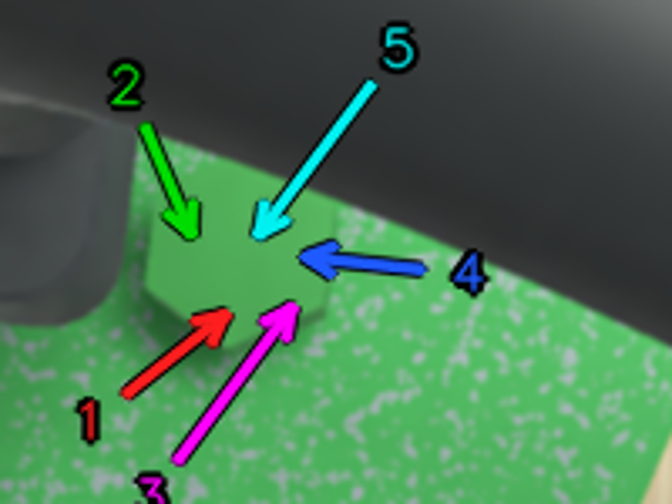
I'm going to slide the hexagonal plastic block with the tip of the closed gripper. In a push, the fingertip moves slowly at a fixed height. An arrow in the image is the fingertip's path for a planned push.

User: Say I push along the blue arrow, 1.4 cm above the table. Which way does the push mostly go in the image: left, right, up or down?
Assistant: left

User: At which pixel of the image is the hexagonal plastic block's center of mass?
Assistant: (243, 252)

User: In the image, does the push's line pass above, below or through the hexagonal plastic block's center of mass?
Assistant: Through it

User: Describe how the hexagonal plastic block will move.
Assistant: It slides along with almost no turn.
